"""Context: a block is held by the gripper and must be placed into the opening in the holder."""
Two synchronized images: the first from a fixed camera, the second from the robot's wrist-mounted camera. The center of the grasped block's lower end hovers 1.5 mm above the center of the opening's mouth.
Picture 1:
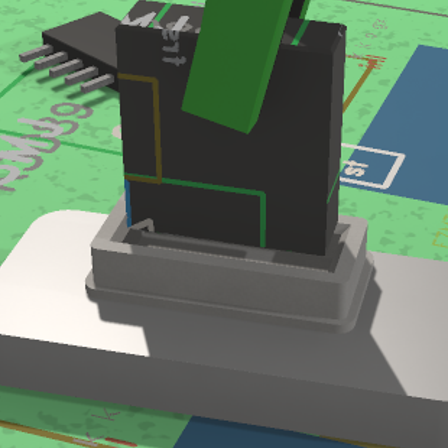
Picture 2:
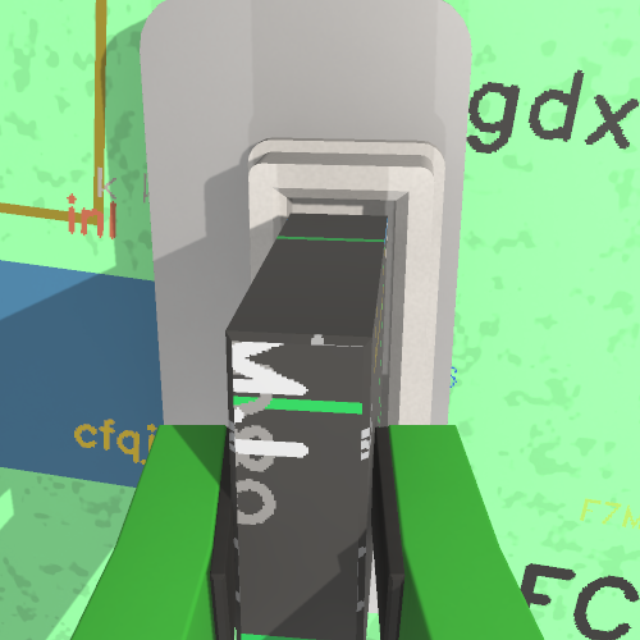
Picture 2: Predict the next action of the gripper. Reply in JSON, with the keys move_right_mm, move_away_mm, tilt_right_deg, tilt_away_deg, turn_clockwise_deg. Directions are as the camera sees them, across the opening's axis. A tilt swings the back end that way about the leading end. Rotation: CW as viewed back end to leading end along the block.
{"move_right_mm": -0.1, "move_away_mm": -0.3, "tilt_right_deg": 0, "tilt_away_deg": 0, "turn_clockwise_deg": 0}
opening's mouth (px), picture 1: [232, 232]
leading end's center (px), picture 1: [233, 227]
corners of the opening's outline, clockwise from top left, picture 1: [142, 200], [341, 227], [327, 267], [119, 237]
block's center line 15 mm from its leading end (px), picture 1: [233, 174]
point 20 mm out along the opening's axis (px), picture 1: [231, 161]
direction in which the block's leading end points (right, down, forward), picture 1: [-0.05, 0.82, 0.56]
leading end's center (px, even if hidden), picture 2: [337, 352]
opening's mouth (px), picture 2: [337, 347]
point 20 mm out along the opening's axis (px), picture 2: [326, 398]
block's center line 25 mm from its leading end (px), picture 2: [322, 419]
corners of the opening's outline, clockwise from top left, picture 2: [284, 200], [395, 203], [385, 479], [287, 473]
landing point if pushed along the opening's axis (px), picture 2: [337, 349]
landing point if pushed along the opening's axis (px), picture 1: [233, 232]
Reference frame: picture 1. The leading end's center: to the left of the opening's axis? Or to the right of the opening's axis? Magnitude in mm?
right, 0.3 mm
